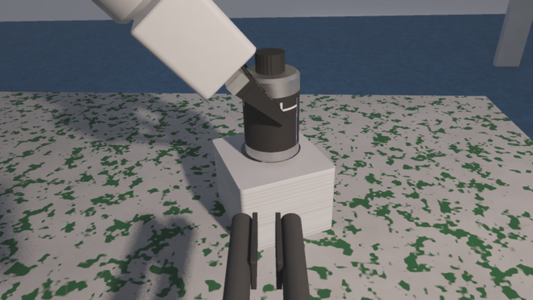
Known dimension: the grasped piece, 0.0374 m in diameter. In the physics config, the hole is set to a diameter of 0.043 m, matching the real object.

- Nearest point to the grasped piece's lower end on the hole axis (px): (270,145)
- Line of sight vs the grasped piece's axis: 61.0°
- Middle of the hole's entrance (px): (270,147)
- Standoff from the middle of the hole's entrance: 2 mm
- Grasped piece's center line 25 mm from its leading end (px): (271,117)
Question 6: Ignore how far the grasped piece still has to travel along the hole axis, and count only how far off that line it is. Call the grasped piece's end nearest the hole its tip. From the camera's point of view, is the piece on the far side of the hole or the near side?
The near side
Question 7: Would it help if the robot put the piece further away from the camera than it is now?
Yes
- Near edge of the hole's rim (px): (271,162)
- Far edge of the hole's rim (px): (270,133)
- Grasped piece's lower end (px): (272,150)
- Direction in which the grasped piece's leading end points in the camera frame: [0.03, 0.87, 0.48]
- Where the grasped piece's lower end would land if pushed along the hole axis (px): (272,152)
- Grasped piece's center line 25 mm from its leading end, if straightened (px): (271,117)
